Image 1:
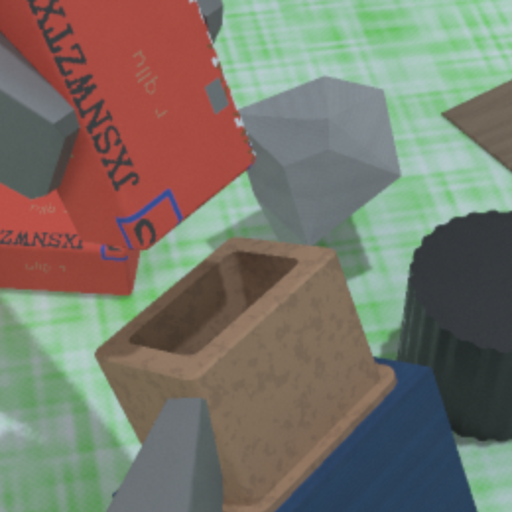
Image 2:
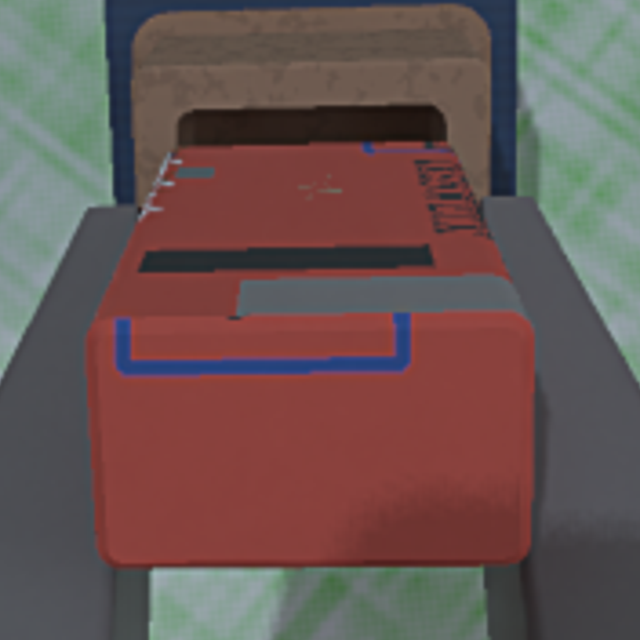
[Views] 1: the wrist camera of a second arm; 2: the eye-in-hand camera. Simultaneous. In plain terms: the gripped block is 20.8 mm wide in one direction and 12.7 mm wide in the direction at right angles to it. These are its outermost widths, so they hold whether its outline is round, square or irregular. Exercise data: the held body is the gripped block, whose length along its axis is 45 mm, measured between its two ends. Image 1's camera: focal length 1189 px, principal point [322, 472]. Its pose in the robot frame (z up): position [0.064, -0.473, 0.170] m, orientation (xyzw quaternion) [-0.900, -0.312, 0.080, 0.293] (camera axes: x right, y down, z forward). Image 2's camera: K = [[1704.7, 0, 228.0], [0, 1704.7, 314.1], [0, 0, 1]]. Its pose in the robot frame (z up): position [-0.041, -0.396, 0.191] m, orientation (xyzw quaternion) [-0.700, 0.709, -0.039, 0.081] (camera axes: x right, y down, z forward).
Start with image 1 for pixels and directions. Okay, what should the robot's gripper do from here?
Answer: It's lined up and straight, so slide it straight in.
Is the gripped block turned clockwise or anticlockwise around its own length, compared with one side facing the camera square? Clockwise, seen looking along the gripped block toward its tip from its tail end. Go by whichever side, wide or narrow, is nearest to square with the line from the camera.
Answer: Anticlockwise
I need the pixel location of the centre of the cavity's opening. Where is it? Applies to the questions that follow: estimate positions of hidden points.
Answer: [214, 300]
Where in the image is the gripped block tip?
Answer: [171, 202]
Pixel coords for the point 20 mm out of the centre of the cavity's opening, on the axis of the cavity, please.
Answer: [152, 159]
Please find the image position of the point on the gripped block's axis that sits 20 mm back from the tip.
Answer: [101, 43]
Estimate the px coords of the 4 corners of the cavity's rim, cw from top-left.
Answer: [123, 342], [232, 250], [303, 259], [192, 357]
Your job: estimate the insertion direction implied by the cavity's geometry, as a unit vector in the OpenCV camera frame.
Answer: [0.31, 0.74, 0.59]
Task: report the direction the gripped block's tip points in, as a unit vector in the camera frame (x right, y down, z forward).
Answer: [0.31, 0.74, 0.59]
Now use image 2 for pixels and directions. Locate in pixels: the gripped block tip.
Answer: [311, 229]
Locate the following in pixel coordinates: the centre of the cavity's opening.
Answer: [311, 189]
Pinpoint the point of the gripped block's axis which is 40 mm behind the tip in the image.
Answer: [310, 412]
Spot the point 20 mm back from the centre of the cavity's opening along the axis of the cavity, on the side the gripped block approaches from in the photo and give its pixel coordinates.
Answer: [311, 249]
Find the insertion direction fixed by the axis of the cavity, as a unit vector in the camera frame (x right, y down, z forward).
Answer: [0.05, -0.28, 0.96]
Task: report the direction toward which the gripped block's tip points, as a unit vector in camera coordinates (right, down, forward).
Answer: [0.05, -0.27, 0.96]
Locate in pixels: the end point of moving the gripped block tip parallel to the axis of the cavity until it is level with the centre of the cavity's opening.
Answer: [311, 189]
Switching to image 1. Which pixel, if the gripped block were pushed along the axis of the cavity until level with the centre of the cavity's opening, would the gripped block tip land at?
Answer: [214, 300]
